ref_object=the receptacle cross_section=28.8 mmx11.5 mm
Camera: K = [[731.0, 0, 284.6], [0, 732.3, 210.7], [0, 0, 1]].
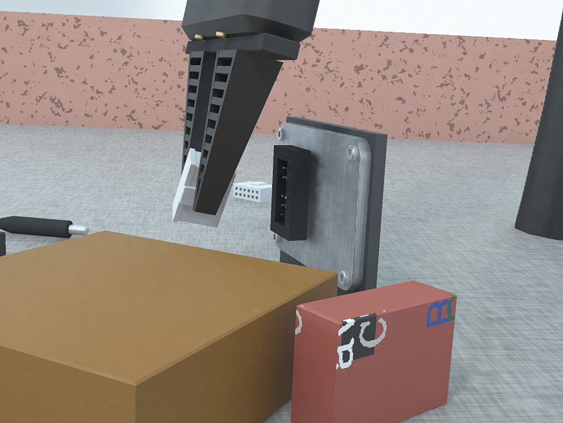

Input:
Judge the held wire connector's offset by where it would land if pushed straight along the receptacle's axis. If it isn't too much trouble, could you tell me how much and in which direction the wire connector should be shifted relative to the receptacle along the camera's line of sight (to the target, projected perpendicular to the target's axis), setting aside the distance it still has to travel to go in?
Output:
8.7 mm away from the camera
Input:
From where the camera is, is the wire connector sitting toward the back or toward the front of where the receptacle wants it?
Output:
front
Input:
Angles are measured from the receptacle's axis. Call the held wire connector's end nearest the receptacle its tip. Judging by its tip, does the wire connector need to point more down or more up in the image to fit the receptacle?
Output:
up
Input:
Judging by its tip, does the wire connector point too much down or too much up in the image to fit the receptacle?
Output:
down
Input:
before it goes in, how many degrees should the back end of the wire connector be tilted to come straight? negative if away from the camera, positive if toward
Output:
+5.0°
